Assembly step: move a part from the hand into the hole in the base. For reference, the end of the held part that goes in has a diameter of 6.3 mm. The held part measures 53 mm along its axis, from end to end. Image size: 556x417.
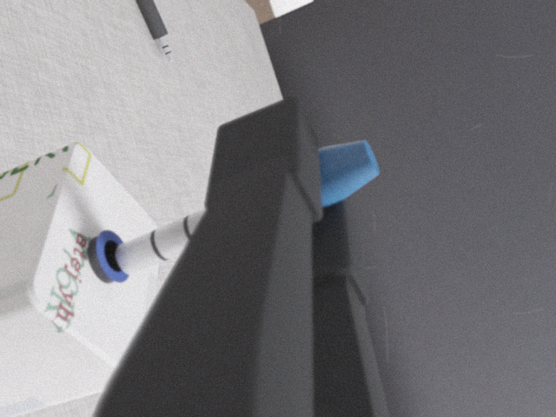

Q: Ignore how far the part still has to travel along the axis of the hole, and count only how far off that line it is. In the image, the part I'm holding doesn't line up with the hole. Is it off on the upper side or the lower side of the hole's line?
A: lower
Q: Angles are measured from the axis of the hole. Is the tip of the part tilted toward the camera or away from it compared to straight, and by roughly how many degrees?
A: Away from the camera, 1.7°
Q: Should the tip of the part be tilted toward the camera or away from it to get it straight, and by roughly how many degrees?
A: Toward the camera, 1.7°
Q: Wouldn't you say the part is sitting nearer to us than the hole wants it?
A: No
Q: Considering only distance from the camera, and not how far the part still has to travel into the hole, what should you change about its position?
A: Move it closer to the camera
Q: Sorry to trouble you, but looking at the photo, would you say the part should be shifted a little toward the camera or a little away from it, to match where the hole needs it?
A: toward
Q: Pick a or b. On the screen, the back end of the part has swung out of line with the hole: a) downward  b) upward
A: b
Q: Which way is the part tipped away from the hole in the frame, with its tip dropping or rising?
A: dropping
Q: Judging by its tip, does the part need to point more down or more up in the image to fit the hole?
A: up
